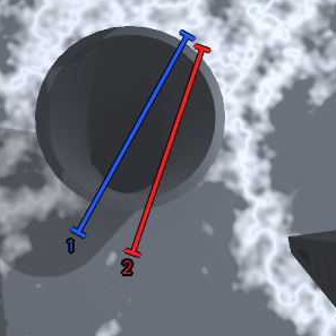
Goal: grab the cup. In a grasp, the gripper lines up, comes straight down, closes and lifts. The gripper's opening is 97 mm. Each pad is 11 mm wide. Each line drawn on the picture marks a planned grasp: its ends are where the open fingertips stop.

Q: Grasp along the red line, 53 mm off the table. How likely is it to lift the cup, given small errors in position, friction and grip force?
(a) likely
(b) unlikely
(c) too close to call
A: a
